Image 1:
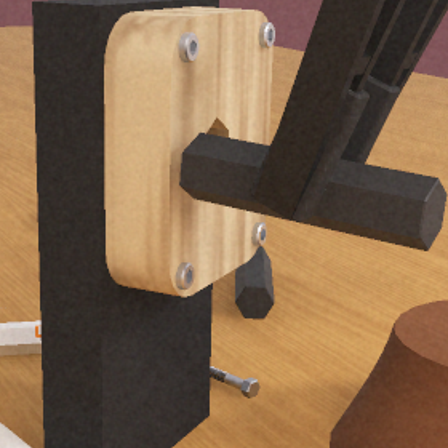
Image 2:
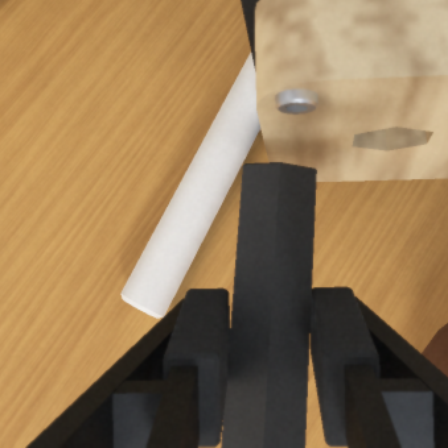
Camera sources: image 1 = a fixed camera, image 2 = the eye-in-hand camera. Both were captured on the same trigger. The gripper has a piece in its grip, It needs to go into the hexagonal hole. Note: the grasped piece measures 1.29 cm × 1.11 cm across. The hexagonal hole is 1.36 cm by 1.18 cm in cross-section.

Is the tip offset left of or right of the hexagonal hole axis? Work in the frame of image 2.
Left
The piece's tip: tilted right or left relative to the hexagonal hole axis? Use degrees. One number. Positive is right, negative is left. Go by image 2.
+5.3
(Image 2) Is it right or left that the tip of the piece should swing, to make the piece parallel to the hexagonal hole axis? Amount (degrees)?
Left, 5.3°
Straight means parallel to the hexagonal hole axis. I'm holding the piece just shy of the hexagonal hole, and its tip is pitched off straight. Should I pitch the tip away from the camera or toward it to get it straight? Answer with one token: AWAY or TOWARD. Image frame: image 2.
AWAY
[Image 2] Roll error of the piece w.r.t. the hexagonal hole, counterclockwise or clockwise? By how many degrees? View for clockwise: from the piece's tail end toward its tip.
Clockwise, 3.2°
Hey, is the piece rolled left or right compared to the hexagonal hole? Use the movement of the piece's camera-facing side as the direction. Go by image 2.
Right
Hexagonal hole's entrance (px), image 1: x=215, y=150
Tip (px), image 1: x=195, y=165
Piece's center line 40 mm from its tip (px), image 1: x=391, y=206
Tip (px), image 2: x=279, y=169
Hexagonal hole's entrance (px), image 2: x=391, y=139
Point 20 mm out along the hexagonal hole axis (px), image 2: x=404, y=273
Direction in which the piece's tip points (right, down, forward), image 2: [0.08, -0.94, 0.34]
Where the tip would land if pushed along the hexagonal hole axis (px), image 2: x=278, y=142
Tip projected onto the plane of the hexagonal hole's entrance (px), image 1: x=175, y=163
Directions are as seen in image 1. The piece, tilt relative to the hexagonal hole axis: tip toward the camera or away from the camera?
Away
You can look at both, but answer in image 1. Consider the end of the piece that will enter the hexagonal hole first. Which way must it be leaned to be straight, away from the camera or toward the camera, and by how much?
Toward the camera, 4.4°
